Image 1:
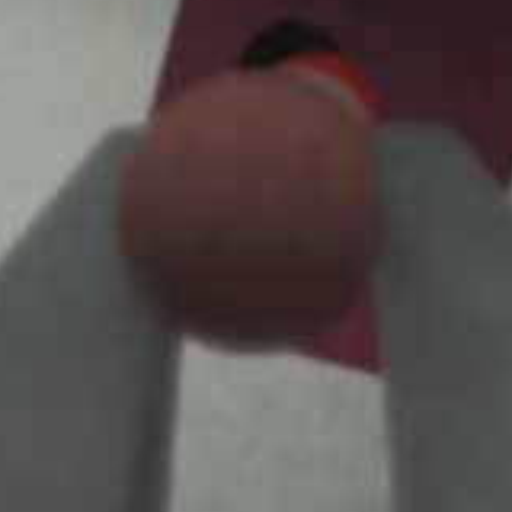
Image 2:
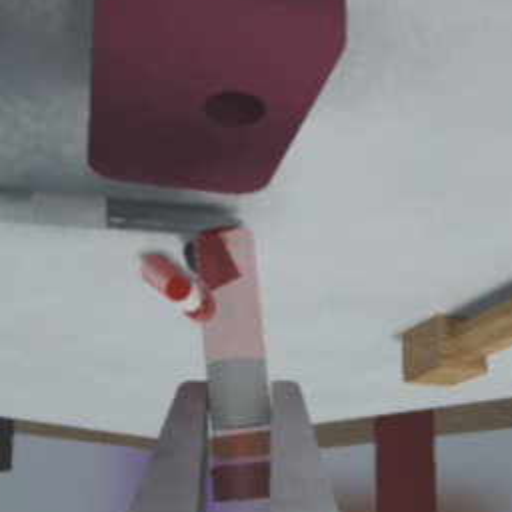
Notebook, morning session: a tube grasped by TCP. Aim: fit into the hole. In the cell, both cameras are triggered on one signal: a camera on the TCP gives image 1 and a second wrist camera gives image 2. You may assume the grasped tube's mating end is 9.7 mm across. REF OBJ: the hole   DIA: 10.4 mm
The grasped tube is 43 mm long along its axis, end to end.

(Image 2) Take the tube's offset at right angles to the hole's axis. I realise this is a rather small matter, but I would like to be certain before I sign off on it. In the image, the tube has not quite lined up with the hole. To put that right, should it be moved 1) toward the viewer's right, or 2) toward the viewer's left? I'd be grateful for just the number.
1
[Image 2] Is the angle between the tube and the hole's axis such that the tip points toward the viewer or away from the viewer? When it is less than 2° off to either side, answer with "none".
Toward
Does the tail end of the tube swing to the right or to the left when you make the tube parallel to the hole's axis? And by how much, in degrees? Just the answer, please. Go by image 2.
6° left
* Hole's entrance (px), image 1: (292, 73)
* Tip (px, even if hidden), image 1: (316, 114)
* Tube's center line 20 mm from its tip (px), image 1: (294, 147)
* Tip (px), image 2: (223, 234)
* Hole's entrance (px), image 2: (234, 109)
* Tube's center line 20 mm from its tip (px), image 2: (235, 356)
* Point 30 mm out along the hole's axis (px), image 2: (233, 283)
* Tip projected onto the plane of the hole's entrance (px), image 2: (225, 112)
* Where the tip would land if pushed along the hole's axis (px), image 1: (309, 64)
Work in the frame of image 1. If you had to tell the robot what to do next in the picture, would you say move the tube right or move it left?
I'd say move it left.
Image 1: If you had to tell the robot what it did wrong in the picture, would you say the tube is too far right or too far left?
I'd say it's too far right.
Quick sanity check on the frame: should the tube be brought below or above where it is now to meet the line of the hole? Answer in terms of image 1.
Below
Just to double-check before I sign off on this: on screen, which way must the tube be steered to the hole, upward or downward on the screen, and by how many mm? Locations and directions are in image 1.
Downward, 1 mm
